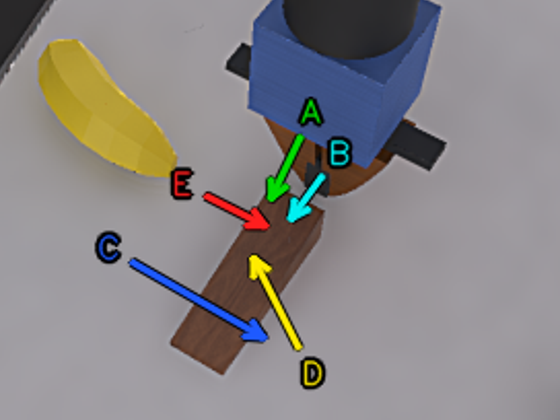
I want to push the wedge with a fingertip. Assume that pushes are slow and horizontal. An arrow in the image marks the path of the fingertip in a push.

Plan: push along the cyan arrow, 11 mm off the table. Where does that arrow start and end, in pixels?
From (321, 176) to (291, 218)

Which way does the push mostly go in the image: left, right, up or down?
down

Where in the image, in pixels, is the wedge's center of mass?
(260, 263)

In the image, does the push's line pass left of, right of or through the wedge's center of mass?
Through it

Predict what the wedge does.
It slides along with almost no turn.
